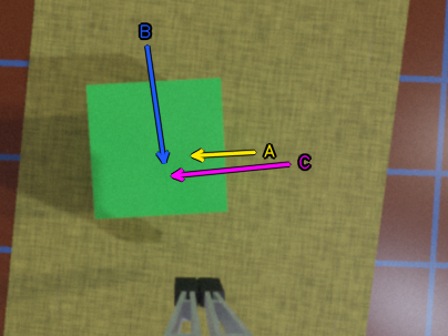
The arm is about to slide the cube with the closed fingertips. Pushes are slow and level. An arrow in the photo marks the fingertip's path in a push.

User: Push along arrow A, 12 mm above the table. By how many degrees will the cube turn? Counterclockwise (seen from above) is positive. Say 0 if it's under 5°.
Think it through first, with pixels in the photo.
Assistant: The push goes from (254, 152) to (193, 155).
In the photo, it goes mostly left.
The center of mass is at (161, 152).
The push's line passes through the center of mass.
Pushing left, through the center of mass, slides it with almost no turn.
Answer: 0
